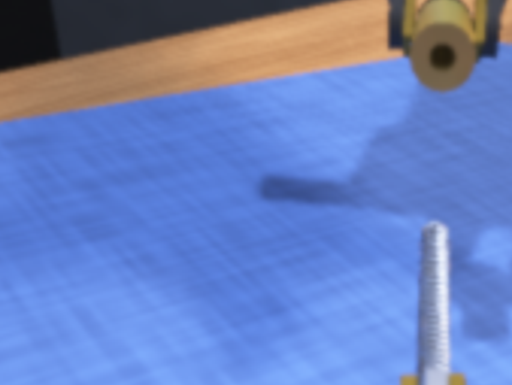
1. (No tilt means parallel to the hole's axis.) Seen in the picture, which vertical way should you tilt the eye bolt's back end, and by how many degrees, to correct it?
Up, 12°
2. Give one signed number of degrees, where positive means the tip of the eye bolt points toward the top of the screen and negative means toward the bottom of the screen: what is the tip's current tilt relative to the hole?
12
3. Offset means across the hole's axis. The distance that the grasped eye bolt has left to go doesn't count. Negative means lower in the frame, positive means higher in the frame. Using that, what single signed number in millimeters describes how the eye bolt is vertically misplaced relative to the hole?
-15.0 mm
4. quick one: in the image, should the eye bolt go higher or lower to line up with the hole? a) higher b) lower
a
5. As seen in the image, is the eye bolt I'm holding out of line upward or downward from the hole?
downward
